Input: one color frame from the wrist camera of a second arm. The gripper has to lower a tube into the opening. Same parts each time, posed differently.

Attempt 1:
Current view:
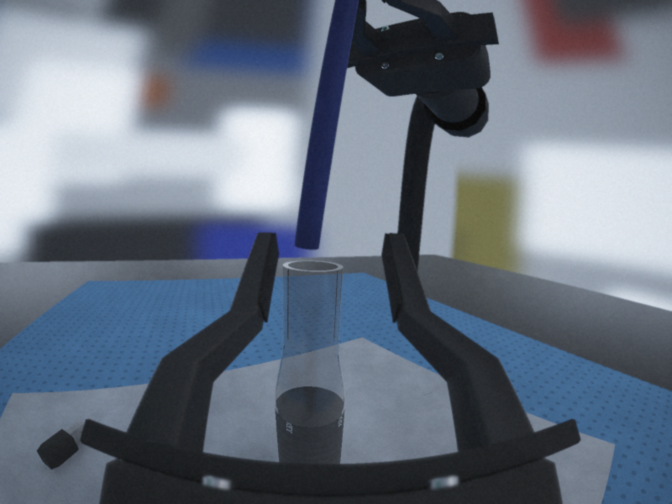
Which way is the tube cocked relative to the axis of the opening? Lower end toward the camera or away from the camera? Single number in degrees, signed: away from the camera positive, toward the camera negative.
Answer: 5
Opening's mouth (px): [313, 265]

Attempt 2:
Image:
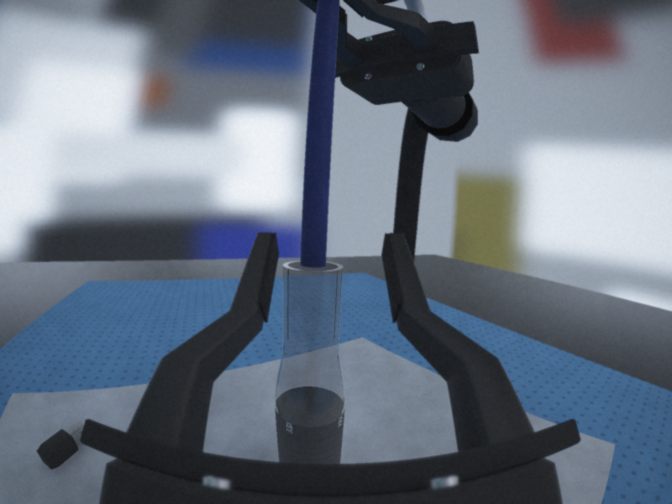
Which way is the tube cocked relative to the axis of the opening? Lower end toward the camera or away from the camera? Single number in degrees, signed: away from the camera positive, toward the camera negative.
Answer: 0
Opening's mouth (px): [313, 265]

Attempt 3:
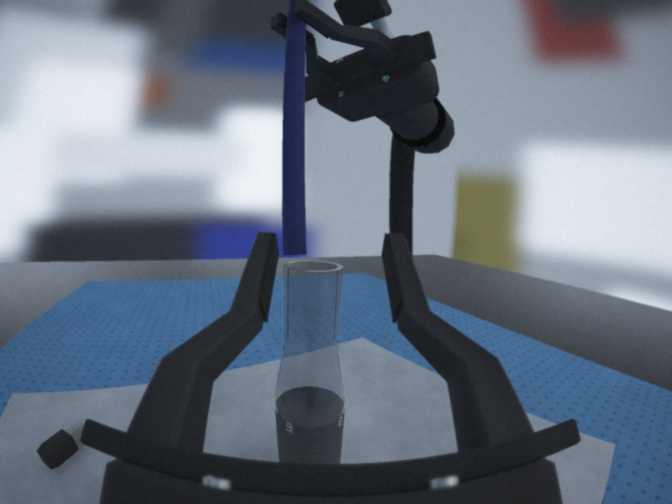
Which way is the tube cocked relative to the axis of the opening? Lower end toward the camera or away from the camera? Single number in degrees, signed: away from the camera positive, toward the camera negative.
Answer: -7
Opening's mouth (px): [313, 265]
